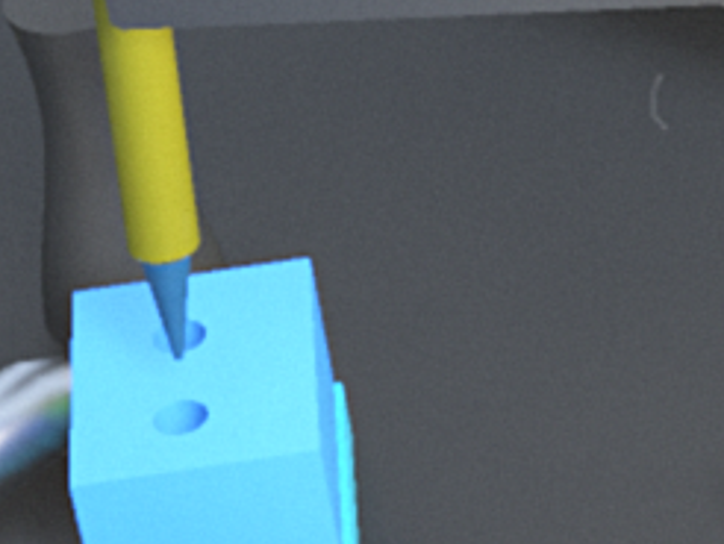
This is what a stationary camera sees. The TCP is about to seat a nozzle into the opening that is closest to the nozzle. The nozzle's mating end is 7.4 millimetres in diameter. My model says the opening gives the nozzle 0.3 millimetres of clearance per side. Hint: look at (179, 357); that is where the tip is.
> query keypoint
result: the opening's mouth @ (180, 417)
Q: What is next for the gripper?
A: Swing the nozzle's top 4 degrees to the left and 6 degrees nearer to the camera, pivoting on its tip. Shift the nozzle 1.6 mm to the left and 3.0 mm nearer to the camera. Then slide it straight in.
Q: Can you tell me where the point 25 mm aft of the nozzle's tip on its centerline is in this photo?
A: (158, 208)
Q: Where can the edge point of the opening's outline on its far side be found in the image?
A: (177, 400)
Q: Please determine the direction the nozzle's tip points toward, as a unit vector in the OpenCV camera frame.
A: [0.02, 0.88, 0.48]
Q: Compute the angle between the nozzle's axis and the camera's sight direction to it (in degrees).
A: 59
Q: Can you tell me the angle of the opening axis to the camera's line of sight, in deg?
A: 52
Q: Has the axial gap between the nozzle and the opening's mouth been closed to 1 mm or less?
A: No
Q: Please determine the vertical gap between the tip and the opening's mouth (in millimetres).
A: 8.4
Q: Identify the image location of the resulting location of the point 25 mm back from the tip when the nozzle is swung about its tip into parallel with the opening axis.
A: (149, 220)
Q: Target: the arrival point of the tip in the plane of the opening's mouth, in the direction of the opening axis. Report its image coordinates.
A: (188, 402)
